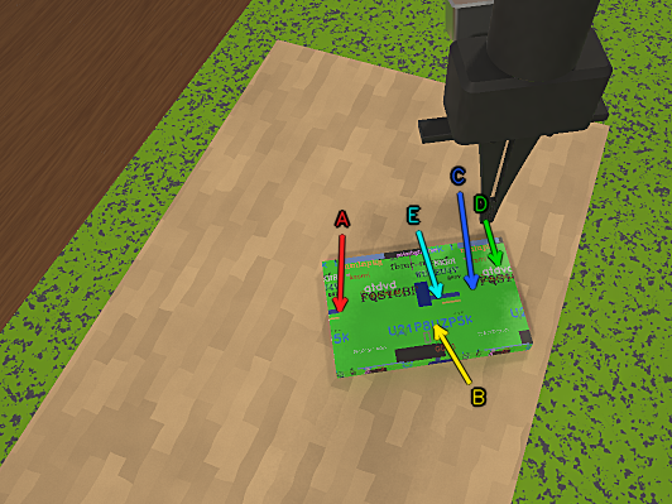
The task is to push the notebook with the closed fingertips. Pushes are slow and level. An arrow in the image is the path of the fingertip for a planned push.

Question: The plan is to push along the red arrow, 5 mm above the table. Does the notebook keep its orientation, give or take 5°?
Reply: No
